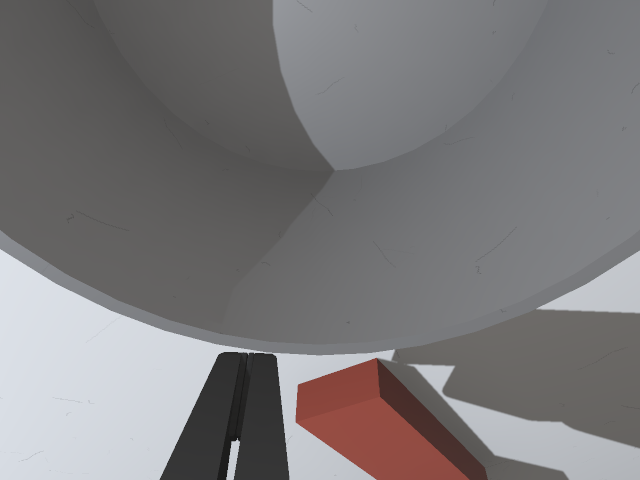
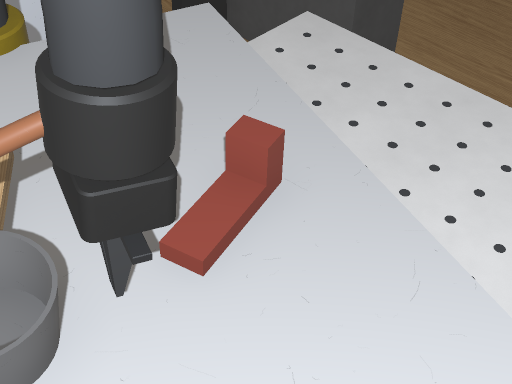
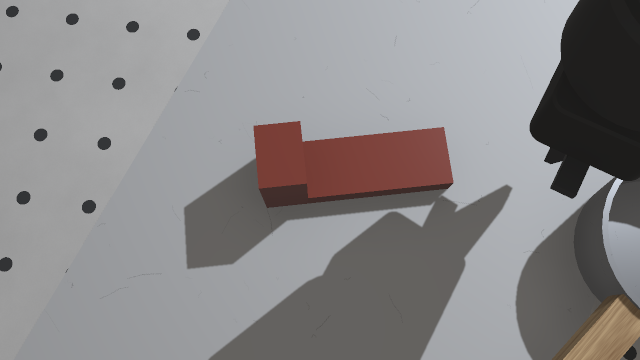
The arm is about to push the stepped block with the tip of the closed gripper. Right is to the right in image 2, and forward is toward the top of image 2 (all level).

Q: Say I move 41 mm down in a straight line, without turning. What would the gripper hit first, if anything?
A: The table
